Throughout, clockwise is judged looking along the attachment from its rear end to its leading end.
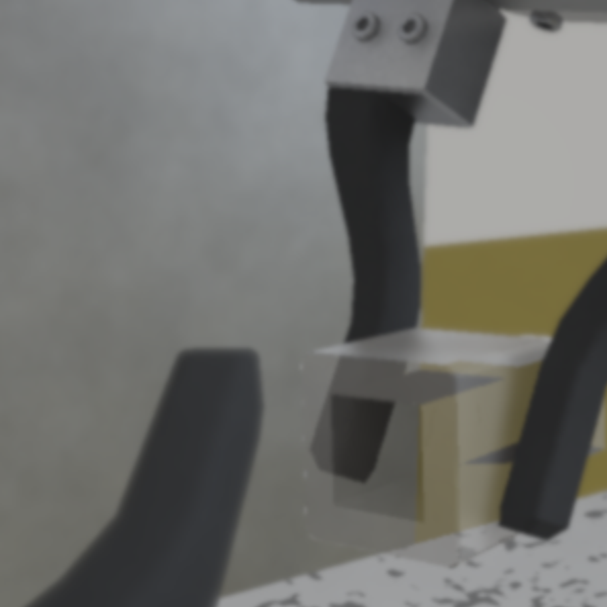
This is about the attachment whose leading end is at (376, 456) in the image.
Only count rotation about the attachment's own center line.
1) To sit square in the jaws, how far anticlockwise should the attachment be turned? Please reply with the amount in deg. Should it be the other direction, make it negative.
6

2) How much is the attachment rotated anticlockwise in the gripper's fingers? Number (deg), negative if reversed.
-6
